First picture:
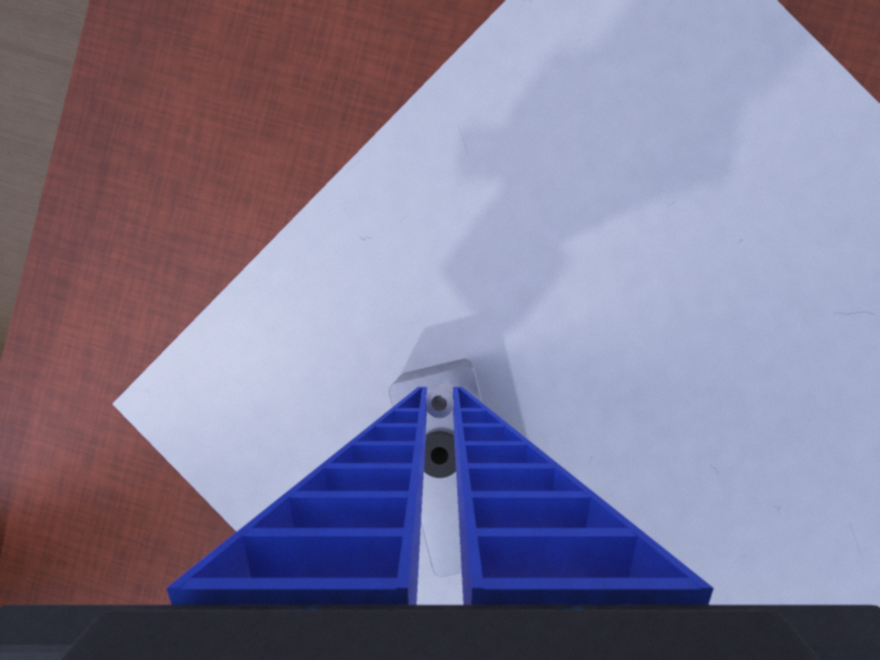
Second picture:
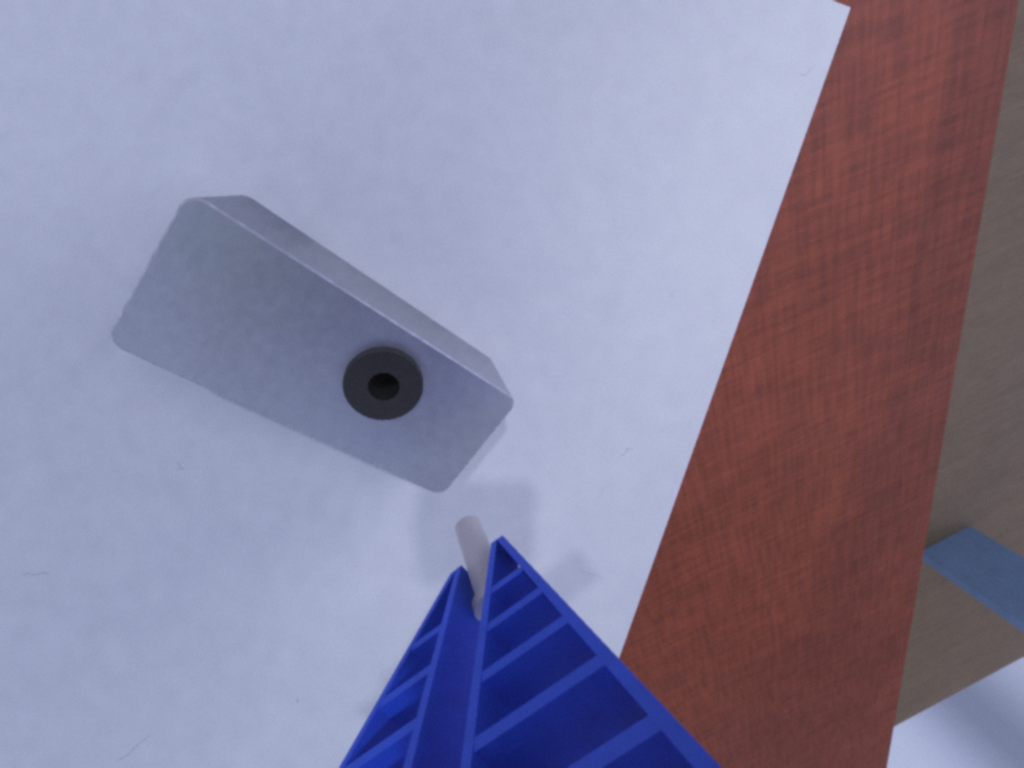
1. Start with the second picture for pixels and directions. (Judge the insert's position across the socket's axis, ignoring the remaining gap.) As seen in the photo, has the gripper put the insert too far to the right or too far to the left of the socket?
It has put it too far to the right.
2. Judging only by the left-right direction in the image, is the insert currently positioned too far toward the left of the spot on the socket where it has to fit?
No
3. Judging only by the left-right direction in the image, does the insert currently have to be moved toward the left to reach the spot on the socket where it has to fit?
Yes
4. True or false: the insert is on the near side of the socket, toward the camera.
False
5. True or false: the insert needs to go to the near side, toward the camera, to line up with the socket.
True
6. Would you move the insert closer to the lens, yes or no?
Yes
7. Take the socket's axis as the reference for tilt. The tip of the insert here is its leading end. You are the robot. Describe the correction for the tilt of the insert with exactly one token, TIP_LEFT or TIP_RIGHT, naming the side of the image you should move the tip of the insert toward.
TIP_RIGHT
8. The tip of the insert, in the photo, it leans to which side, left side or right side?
left
